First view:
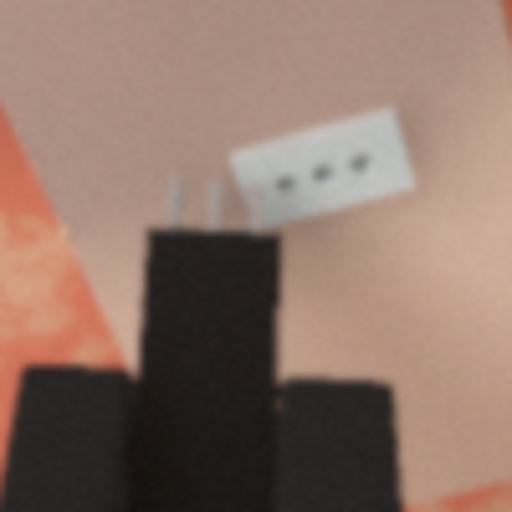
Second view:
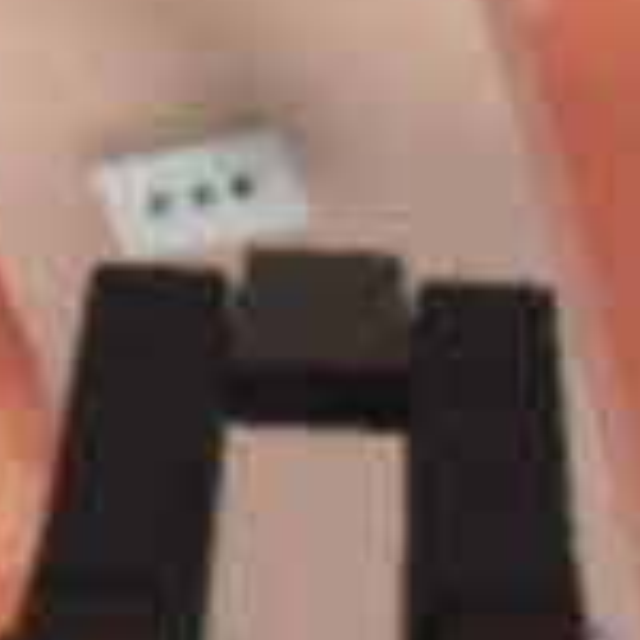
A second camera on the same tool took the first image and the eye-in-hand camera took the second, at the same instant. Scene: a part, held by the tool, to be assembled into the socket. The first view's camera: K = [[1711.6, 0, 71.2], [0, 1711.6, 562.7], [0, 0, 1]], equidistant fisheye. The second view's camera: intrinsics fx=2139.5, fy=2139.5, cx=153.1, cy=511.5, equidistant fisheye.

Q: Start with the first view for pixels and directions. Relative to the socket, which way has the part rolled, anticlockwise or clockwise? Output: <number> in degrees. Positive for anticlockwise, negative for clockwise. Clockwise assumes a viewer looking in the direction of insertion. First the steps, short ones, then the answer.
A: Across its tip, its midline runs from (169, 180) to (263, 185)
Matched to the socket, that would run from (171, 189) to (261, 176)
So it's rolled about 18° clockwise
Answer: -18
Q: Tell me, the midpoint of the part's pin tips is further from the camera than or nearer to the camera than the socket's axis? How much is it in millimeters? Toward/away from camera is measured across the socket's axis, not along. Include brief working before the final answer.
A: The first view: tip at (216, 183), socket at (325, 175)
The second view: tip at (324, 254), socket at (200, 196)
Let g be the gap along the axis, d the offset away from the first view's camera, and s the offset to the right in the first view
s ≈ -9.7 mm
In the first view it looks -1.4 mm out along the axis: 0.62 g + 0.78 d + 0.04 s = -1.4
In the second view it looks 0.6 mm out along the axis: 0.53 g - 0.74 d + 0.42 s = 0.6
Solving: g = 3.3 mm, d = -3.9 mm
Answer: Nearer, 3.9 mm
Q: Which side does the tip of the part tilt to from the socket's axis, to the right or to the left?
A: Right
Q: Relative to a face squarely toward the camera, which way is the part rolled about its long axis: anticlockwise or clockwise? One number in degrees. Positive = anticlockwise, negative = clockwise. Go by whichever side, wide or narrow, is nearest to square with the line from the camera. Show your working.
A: Across its tip, its midline runs from (169, 180) to (263, 185)
Square to the camera, that would run from (169, 180) to (263, 185)
So it's rolled about 0°
Answer: 0
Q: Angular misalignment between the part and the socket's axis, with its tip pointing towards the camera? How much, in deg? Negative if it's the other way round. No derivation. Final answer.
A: 15
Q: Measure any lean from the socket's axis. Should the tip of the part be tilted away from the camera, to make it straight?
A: Yes
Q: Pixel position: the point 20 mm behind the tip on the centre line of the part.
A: (207, 379)
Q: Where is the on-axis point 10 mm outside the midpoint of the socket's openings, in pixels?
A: (341, 245)
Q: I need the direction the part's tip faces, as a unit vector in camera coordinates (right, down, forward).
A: [0.08, -0.92, 0.39]
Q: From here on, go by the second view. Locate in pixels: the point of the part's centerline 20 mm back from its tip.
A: (320, 331)
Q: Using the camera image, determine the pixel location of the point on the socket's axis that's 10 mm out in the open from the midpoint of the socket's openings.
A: (173, 262)
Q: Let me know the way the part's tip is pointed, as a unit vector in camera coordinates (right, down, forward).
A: [0.09, -0.37, 0.92]
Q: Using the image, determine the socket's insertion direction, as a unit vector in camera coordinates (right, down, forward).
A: [0.21, -0.61, 0.76]
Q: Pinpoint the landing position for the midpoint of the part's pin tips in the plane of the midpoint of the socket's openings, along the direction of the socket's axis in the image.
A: (330, 232)
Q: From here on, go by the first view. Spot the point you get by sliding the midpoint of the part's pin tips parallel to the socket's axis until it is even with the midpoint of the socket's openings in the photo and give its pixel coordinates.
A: (213, 160)
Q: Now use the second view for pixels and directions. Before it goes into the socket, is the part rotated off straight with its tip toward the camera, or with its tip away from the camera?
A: It's rotated with its tip away from the camera.
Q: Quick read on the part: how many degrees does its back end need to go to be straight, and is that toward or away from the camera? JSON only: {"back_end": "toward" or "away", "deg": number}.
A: {"back_end": "away", "deg": 18}
